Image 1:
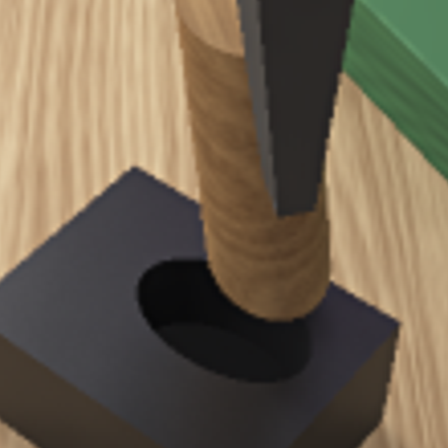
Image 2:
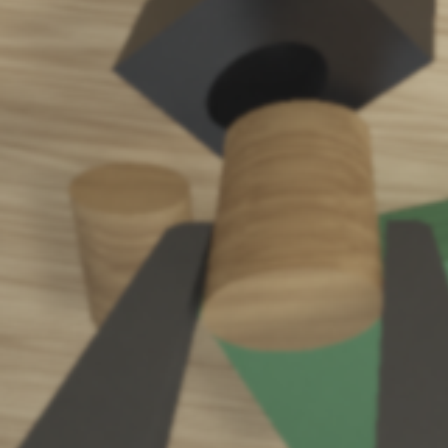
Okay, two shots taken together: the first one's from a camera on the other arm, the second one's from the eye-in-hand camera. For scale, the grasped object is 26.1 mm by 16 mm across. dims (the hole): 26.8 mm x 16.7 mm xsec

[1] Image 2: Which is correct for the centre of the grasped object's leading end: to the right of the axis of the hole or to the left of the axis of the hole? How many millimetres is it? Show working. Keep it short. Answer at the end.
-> Tip at (298, 138), hole at (266, 89)
Gap along the axis ≈ 4.9 mm
Pushed straight in, it lands at (301, 120)
Its miss has a component of 41.9 px right
Scale that way ≈ 5.48 px/mm
Offset = 41.9 / 5.48 = 7.6 mm
Final answer: right, 7.6 mm
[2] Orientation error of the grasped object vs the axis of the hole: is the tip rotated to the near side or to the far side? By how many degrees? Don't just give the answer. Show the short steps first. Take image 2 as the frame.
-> Tip at (298, 138)
30 mm back along its center line: (295, 255)
If it were straight, that would be at (271, 267)
The difference has a component of 15.1 px to the near side
At about 4.47 px/mm, that's 15.1 / 4.47 = 3.4 mm
Its tail end leans asin(3.4 / 30) = 7° that way, so its tip points to the far side
Final answer: far side, 7°
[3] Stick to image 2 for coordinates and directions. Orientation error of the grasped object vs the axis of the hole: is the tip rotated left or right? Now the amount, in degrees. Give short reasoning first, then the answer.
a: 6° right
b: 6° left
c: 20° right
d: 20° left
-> Tip at (298, 138)
30 mm back along its center line: (295, 255)
If it were straight, that would be at (271, 267)
The difference has a component of 20.3 px right
At about 6.5 px/mm, that's 20.3 / 6.5 = 3.1 mm
Its tail end leans asin(3.1 / 30) = 6° that way, so its tip points left
Final answer: b
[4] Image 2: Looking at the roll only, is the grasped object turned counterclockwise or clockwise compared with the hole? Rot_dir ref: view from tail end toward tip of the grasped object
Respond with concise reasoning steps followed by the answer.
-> Across its tip, its midline runs from (226, 143) to (369, 133)
Matched to the hole, that would run from (247, 178) to (351, 97)
So it's rolled about 39° clockwise
Final answer: clockwise
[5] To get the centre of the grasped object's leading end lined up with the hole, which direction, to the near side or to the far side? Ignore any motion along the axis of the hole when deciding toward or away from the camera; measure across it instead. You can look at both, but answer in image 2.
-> near side
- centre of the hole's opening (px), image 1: (223, 318)
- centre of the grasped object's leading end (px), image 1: (268, 252)
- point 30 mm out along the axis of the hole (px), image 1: (228, 160)
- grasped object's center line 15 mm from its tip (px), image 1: (260, 166)
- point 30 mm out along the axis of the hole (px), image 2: (234, 209)
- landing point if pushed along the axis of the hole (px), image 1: (266, 276)
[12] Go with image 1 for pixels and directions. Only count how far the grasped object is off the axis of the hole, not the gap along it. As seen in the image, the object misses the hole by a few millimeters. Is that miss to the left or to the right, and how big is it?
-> To the right, 5.6 mm
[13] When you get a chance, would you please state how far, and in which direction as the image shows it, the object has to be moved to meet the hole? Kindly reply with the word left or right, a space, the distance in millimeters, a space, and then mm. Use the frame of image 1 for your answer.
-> left 5.6 mm
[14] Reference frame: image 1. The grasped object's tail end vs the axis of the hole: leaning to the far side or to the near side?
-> far side
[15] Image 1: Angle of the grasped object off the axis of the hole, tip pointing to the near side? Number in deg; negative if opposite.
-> 6
